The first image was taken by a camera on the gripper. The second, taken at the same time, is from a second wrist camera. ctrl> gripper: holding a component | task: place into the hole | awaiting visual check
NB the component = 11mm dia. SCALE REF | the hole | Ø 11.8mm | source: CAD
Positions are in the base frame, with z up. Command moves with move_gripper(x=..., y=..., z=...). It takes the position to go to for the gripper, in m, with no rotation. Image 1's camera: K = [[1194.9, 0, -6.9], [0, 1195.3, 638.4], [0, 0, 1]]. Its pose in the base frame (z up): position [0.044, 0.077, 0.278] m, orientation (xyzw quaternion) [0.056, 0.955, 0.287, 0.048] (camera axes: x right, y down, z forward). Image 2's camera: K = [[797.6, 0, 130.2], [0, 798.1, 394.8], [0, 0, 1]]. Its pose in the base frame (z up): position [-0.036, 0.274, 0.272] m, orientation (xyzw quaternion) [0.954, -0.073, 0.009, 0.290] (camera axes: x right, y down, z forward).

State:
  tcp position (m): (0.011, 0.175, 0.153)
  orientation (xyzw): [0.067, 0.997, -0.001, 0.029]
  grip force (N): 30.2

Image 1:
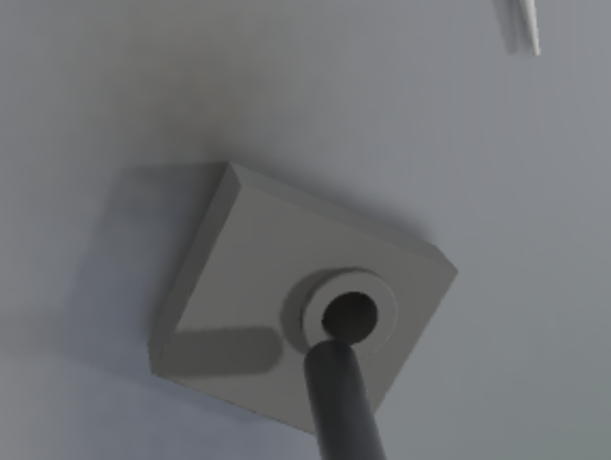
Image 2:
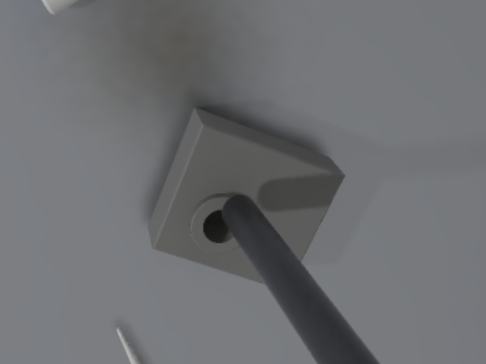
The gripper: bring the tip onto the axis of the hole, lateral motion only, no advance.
move_gripper(x=0.006, y=0.168, z=0.153)
